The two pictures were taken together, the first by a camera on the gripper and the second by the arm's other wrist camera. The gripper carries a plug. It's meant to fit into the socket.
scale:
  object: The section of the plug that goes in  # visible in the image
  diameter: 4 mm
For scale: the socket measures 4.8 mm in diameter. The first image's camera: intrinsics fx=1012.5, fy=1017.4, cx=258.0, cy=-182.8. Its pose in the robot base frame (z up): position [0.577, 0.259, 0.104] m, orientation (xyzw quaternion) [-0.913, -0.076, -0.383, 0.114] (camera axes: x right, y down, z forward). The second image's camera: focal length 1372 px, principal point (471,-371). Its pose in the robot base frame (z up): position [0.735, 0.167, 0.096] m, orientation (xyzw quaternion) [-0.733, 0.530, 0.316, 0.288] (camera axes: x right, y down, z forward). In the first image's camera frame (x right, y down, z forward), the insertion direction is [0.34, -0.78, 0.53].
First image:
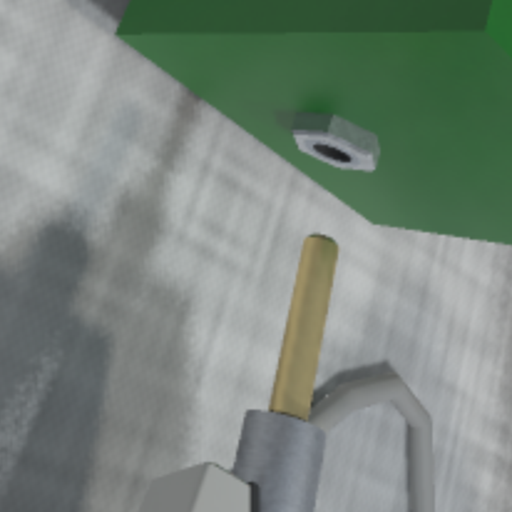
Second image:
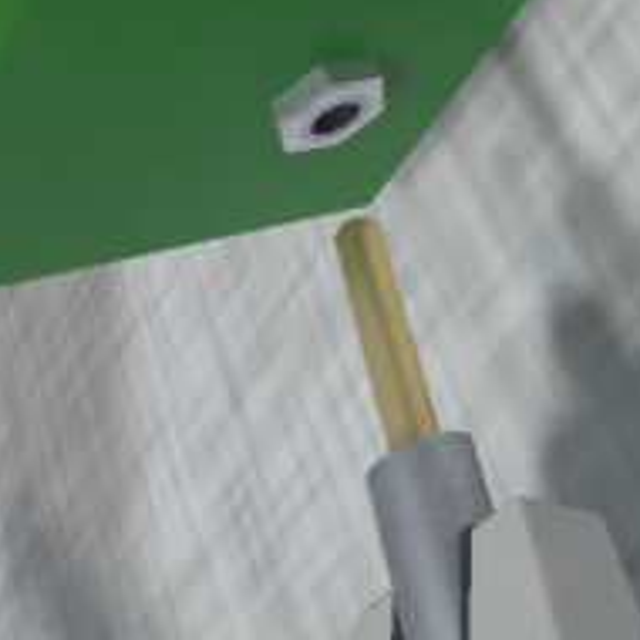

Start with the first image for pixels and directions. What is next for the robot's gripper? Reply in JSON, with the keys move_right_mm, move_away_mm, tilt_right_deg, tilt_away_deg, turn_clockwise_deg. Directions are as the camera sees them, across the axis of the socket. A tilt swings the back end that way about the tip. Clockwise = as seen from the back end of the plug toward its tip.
{"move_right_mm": -1.8, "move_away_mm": 1.7, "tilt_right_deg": -6, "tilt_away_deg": 6, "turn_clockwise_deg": 0}

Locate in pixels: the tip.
(322,238)

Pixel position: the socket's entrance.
(332,152)

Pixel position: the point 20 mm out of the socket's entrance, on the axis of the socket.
(275,334)

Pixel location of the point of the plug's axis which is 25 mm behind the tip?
(269,507)

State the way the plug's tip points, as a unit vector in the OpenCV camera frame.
[0.24, -0.74, 0.63]

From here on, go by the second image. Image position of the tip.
(355,225)

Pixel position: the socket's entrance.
(335,118)

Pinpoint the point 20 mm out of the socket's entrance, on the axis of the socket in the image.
(432,339)

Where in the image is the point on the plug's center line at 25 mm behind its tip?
(448,565)

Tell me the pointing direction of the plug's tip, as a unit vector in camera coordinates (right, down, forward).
[-0.32, -0.64, 0.70]

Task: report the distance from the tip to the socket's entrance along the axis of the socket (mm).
10 mm

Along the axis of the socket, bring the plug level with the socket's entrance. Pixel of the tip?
(311,123)

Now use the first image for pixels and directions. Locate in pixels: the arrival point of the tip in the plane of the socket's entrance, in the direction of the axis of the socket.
(348,153)
